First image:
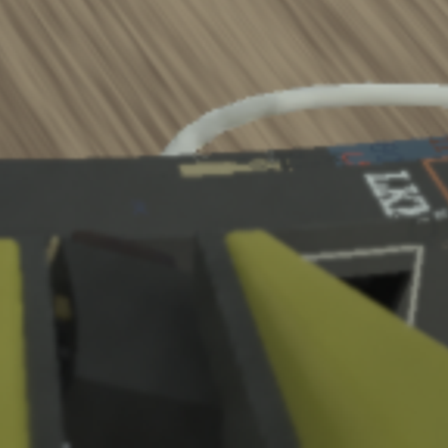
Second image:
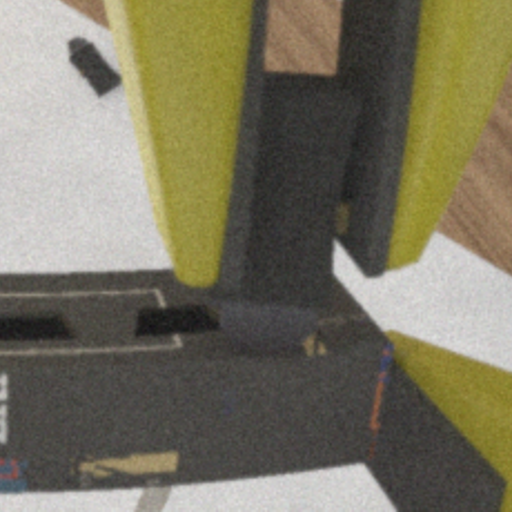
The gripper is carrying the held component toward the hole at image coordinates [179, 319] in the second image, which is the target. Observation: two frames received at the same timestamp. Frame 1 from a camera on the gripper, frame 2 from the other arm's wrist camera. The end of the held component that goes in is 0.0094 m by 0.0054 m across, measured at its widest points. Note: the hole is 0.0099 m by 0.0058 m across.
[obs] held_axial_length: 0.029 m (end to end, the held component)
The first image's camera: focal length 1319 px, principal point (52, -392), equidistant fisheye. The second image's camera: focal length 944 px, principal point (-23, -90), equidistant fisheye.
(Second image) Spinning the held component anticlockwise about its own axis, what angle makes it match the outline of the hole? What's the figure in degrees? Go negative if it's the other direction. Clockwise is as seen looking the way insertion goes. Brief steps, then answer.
Across its tip, its midline runs from (238, 343) to (287, 348)
Matched to the hole, that would run from (239, 347) to (286, 343)
So it's rolled about 19° clockwise
=> 19

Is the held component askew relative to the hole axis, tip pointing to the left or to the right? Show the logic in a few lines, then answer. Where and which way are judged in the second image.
Tip at (263, 345)
20 mm back along its center line: (287, 168)
If it were straight, that would be at (281, 163)
The difference has a component of 5.7 px to the right
At about 10.34 px/mm, that's 5.7 / 10.34 = 0.6 mm
Its tail end leans asin(0.6 / 20) = 2° that way, so its tip points to the left
=> Left

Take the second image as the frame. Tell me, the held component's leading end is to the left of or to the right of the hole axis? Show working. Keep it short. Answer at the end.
Tip at (263, 345), hole at (179, 319)
Gap along the axis ≈ 0.7 mm
Pushed straight in, it lands at (262, 351)
Its miss has a component of 86.3 px to the right
Scale that way ≈ 9.39 px/mm
Offset = 86.3 / 9.39 = 9.2 mm
=> Right

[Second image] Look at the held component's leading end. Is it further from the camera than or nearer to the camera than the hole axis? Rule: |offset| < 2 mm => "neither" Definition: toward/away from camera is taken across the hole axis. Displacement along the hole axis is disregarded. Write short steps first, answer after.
The second image: tip at (263, 345), hole at (179, 319)
The first image: tip at (110, 250), hole at (183, 317)
Let g be the gap along the axis, d the offset away from the second image's camera, and s the offset to the right in the second image
s ≈ 9.2 mm
In the second image it looks -2.4 mm out along the axis: 0.89 g + 0.46 d - 0.02 s = -2.4
In the first image it looks -4.9 mm across the axis (right is positive): -0.5 d - 0.87 s = -4.9
Solving: g = 0.7 mm, d = -6.2 mm
=> Nearer

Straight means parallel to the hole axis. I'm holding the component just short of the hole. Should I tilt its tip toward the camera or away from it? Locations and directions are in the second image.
Toward the camera.

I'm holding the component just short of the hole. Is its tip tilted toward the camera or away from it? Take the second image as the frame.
Away from the camera.
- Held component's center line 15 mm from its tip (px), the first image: (125, 333)
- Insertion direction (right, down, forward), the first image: [-0.05, -0.06, 1.00]
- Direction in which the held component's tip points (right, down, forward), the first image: [-0.04, 0.01, 1.00]
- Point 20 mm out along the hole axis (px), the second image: (190, 148)
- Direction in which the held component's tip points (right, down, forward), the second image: [-0.01, 0.99, 0.12]
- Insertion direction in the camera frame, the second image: [0.00, 1.00, 0.05]
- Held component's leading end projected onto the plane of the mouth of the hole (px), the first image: (109, 246)
